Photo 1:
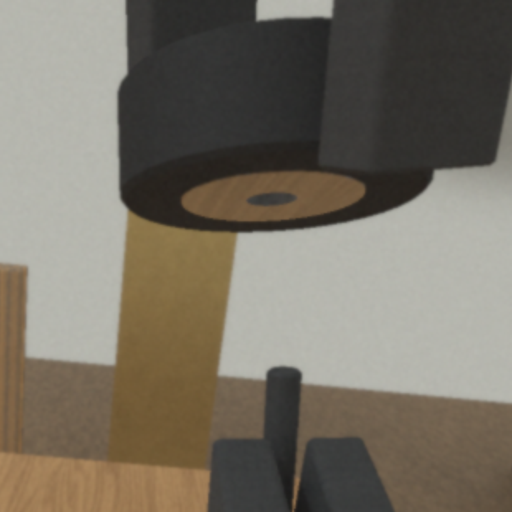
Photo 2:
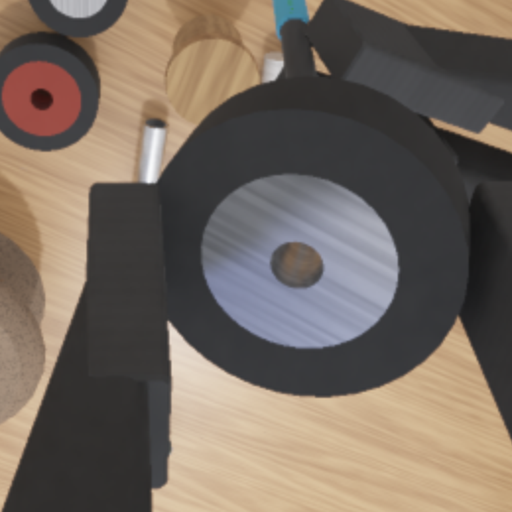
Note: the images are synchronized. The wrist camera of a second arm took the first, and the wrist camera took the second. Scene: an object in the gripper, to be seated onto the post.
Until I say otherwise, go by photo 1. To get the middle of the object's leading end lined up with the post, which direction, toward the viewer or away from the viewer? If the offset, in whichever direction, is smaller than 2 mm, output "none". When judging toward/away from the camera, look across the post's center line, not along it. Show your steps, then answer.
Photo 1: leading end at [271, 199], post at [284, 369]
Photo 2: leading end at [313, 219], post at [308, 116]
Let g be the gap along the axis, d the offset away from photo 1's camera, and s the offset to the right in photo 1
s ≈ -3.3 mm
In photo 1 it looks 24.2 mm out along the axis: 0.97 g + 0.24 d = 24.2
In photo 2 it looks 14.9 mm out along the axis: 0.49 g - 0.68 d - 0.55 s = 14.9
Solving: g = 25.2 mm, d = -1.1 mm
=> none
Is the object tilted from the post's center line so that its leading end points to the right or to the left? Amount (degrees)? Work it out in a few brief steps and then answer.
Leading end at [271, 199]
10 mm back along its center line: [271, 126]
If it were straight, that would be at [275, 122]
The difference has a component of 3.7 px to the left
At about 7.15 px/mm, that's 3.7 / 7.15 = 0.5 mm
Its back end leans asin(0.5 / 10) = 3° that way, so its leading end points to the right
=> Right, 3°
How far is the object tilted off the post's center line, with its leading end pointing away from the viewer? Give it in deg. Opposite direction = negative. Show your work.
If it were straight, the object would be seen about 88° from end-on
It's seen about 104° from end-on
Its back end leans 104 - 88 = 16° away from the viewer, so its leading end points toward the viewer
=> -16
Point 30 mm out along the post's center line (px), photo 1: [296, 163]
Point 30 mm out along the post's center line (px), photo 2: [325, 219]
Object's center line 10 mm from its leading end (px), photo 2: [301, 251]
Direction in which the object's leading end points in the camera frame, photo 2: [0.28, -0.48, 0.83]
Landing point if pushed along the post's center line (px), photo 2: [300, 134]
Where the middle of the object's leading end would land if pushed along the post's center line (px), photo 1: [263, 371]
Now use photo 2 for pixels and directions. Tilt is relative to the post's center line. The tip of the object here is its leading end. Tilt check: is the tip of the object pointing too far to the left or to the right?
right
